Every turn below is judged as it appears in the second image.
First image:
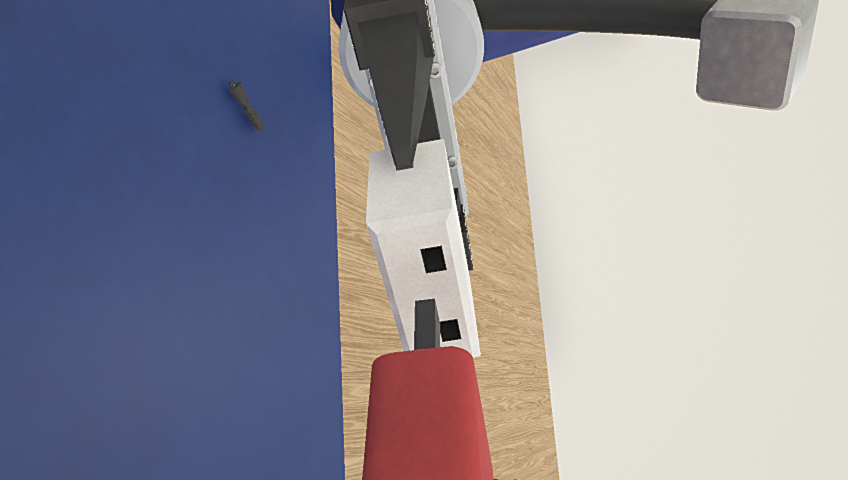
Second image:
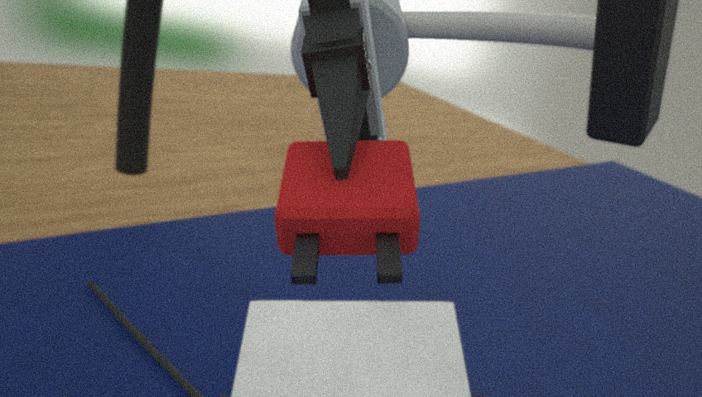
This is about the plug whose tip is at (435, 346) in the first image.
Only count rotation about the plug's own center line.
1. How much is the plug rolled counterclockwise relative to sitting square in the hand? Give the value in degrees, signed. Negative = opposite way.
-8.2
